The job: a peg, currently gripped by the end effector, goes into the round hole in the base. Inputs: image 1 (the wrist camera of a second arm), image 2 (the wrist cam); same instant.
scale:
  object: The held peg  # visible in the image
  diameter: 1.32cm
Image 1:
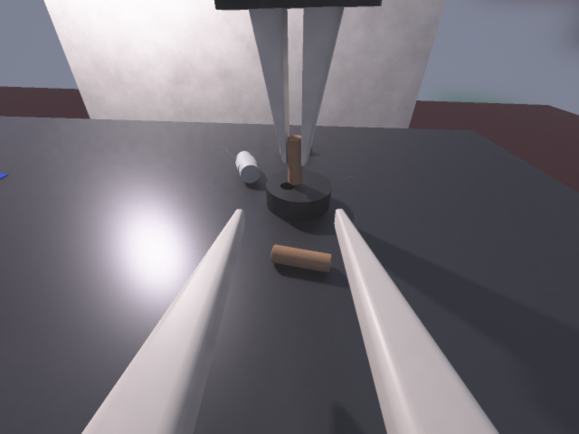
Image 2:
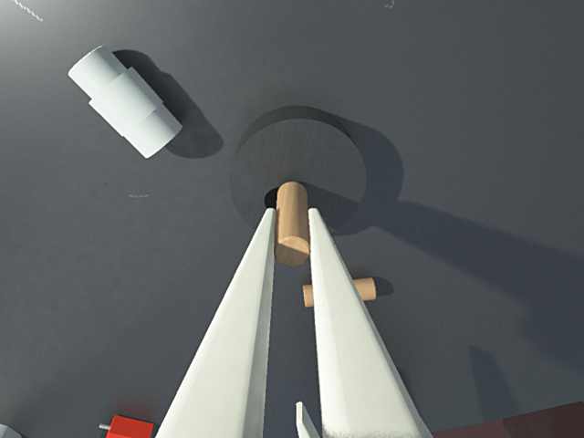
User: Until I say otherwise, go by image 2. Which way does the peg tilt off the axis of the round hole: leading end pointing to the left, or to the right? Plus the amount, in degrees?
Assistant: right, 3 deg
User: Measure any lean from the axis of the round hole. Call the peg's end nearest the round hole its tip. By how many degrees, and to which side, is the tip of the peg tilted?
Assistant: 3° to the right
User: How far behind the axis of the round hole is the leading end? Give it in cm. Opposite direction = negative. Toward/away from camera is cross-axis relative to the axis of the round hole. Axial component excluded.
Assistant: -0.46
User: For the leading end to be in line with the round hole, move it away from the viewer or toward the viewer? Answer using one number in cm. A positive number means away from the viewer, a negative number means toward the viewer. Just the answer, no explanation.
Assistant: 0.46
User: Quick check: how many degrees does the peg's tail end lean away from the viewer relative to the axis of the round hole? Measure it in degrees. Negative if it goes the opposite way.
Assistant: 0
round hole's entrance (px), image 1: [287, 186]
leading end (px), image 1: [295, 182]
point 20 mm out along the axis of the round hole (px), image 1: [288, 166]
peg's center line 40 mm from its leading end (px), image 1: [295, 140]
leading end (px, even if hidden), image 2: [292, 194]
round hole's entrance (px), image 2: [279, 201]
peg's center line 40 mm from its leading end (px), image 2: [292, 248]
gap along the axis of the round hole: 0.28 cm
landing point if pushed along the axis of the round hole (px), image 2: [291, 191]
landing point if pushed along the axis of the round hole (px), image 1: [295, 184]
